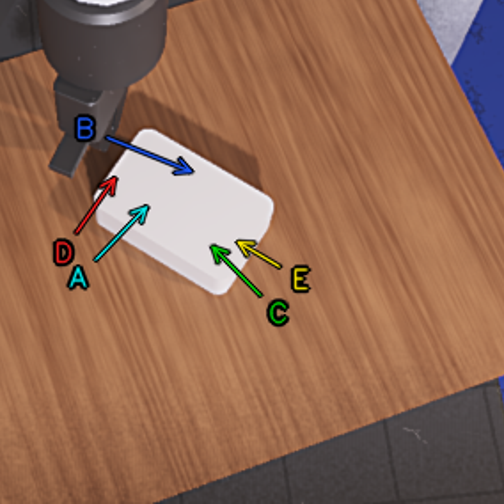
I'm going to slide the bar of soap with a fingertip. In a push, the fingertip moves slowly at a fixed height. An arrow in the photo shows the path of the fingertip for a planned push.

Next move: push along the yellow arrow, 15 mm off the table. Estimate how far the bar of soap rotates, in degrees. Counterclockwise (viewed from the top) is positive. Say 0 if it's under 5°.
0

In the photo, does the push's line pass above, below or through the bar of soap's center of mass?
Through it

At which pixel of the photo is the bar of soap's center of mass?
[183, 211]

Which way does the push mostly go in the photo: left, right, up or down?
left

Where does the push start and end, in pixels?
From [279, 266] to [238, 242]
